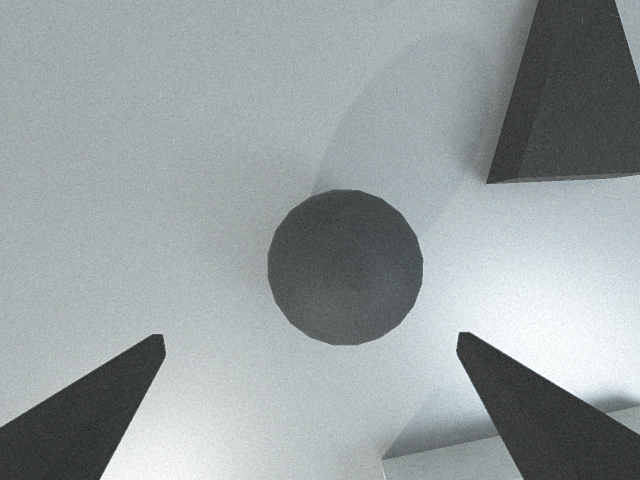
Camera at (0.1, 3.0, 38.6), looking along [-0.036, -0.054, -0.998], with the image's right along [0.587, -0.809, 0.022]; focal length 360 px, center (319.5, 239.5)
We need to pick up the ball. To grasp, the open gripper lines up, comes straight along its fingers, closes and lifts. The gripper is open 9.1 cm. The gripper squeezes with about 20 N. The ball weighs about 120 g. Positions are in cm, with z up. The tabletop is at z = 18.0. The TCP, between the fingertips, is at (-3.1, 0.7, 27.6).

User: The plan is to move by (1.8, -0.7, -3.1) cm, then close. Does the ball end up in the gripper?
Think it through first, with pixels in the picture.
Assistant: Open fingertips: (237, 291) and (466, 290)
Their height above the table: 6.5 cm
Way in: clear.
The fingers overlap it by 0.7 cm from their tips.
They meet a corner or a slope.
That's too steep for friction to hold.
Answer: No
